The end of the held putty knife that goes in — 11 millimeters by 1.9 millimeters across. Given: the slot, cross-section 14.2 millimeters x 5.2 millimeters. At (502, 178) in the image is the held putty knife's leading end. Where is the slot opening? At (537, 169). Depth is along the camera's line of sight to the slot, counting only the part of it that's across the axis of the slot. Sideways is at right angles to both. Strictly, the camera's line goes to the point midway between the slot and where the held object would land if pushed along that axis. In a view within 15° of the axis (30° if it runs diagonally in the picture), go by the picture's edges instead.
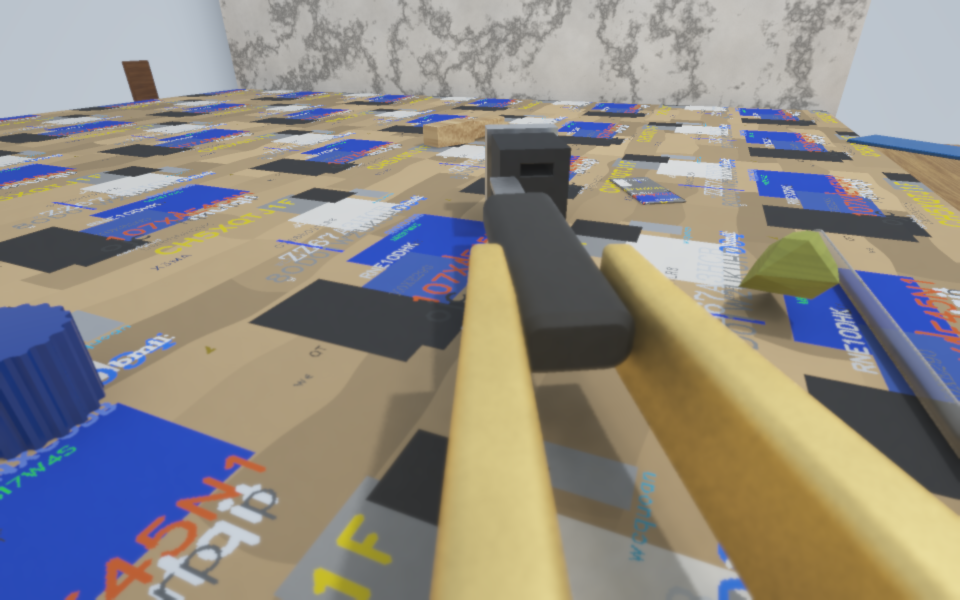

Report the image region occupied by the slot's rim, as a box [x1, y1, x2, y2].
[520, 163, 553, 176]
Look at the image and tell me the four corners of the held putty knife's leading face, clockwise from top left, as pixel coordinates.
(490, 177), (514, 176), (514, 178), (490, 179)
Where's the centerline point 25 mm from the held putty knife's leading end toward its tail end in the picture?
(509, 195)
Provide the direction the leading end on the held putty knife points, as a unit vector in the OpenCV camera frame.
[-0.07, -0.47, 0.88]
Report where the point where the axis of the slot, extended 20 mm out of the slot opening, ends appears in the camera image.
(545, 182)
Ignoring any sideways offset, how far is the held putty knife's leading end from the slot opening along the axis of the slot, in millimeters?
9.6 mm
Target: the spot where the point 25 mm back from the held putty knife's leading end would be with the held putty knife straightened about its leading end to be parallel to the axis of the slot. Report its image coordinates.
(509, 195)
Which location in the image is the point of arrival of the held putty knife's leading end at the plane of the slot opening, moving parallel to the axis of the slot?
(499, 172)
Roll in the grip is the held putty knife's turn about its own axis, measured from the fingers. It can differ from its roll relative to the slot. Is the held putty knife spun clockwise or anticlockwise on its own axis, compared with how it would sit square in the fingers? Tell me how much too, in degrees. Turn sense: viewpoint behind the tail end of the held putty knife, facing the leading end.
3 deg anticlockwise
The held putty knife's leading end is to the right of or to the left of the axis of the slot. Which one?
left
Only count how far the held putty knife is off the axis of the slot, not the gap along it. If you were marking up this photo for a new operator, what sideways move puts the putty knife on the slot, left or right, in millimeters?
Right, 14.2 mm
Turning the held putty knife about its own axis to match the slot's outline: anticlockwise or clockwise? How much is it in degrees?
1 deg clockwise
